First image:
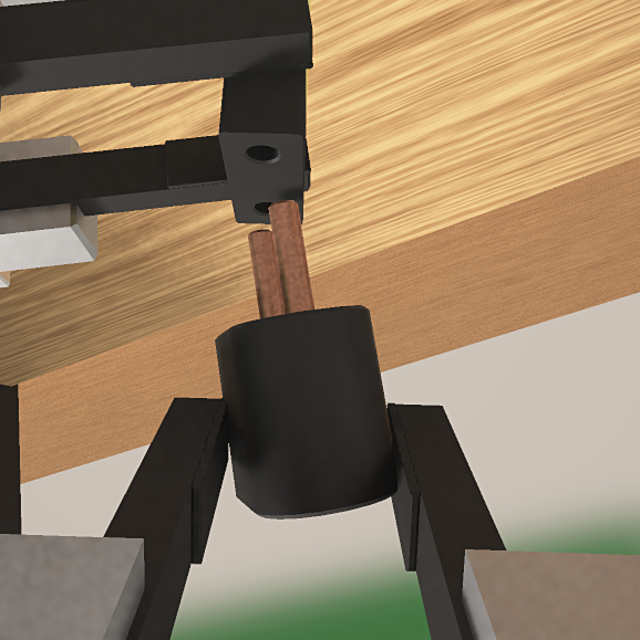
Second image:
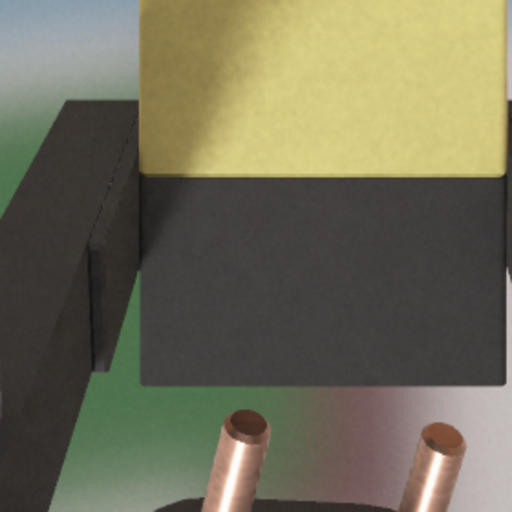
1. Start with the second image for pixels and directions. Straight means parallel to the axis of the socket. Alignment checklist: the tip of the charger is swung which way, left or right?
right
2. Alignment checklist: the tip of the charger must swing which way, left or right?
left
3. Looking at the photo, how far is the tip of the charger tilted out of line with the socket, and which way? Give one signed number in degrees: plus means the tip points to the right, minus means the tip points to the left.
13.5°
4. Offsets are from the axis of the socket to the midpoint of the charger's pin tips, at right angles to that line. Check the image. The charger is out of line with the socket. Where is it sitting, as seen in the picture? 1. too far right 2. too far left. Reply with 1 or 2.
1
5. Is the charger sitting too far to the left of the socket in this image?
No
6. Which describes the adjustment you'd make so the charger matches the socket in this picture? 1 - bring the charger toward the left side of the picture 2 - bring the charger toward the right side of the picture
1
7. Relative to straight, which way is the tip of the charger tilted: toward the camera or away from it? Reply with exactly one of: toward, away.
toward
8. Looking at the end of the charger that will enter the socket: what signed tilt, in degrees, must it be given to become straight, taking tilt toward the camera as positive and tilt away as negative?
-11.0°
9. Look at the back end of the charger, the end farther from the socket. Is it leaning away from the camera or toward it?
Away
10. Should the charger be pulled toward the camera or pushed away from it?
pulled
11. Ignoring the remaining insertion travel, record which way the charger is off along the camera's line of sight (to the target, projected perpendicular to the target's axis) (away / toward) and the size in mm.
Away, 1.3 mm
